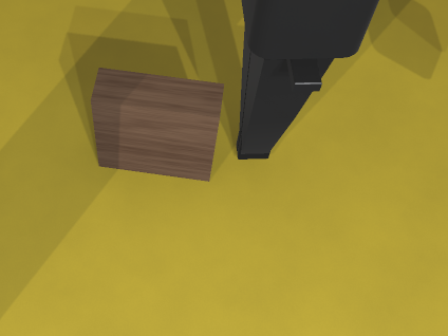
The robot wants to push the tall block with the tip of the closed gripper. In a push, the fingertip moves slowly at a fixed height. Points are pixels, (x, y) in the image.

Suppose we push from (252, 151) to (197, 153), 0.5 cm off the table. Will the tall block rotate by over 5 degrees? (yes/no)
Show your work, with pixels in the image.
In the image, it goes mostly left.
The center of mass is at (157, 127). Projected to the push's height, it's at (156, 154).
The push's line passes through the center of mass.
Pushing left, through the center of mass, slides it with almost no turn.
Answer: no
